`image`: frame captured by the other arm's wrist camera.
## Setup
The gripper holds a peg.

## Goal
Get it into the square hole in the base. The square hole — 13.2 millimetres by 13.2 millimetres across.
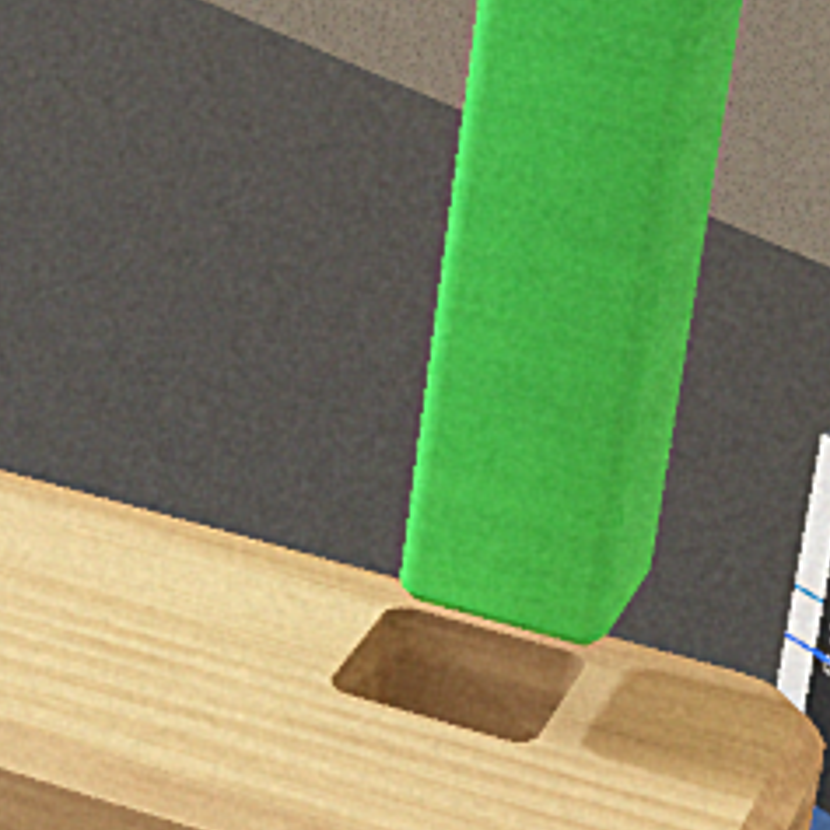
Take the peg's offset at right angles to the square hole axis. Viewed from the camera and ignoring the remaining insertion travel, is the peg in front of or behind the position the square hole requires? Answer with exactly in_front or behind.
in_front

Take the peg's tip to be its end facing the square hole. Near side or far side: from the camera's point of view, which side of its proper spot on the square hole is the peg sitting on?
Near side

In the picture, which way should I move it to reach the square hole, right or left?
left

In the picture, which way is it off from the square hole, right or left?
right
